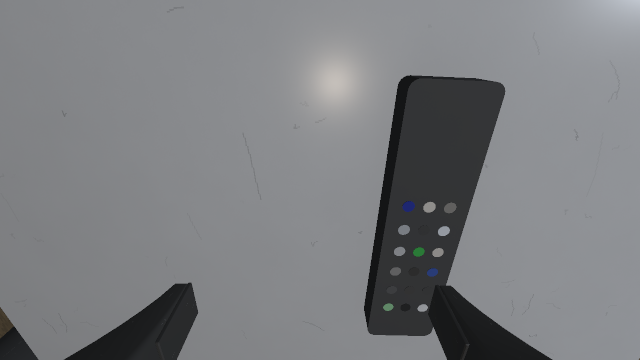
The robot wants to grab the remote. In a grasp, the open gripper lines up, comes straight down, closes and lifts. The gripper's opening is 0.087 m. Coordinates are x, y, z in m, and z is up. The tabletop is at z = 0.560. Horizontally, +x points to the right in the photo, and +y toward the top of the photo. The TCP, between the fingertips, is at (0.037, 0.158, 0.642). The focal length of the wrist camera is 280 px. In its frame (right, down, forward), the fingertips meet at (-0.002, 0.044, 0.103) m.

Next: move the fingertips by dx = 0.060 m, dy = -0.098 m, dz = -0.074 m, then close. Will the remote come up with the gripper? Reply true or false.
true
